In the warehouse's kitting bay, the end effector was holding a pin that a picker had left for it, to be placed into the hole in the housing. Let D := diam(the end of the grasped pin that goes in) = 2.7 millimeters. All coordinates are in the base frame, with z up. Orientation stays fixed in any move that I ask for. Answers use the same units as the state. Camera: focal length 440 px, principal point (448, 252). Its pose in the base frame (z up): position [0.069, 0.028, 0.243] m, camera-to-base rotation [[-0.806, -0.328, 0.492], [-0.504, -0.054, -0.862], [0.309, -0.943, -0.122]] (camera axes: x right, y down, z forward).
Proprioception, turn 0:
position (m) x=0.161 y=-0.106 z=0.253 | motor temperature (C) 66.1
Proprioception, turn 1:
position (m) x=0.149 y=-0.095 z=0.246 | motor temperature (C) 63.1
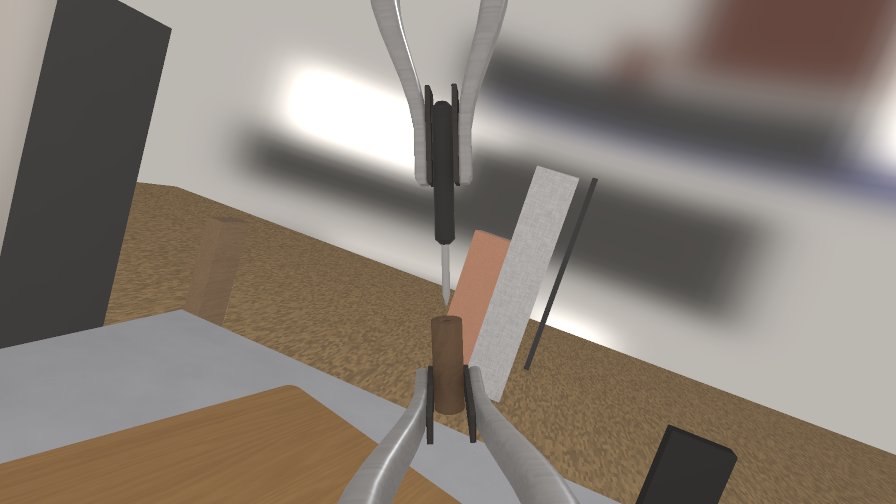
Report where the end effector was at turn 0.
x=0.161 y=-0.106 z=0.253
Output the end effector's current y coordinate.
-0.095
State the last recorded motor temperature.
63.1 C
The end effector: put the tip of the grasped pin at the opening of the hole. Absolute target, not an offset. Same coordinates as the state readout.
x=0.146 y=-0.092 z=0.243
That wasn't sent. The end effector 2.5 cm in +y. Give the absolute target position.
x=0.149 y=-0.070 z=0.246
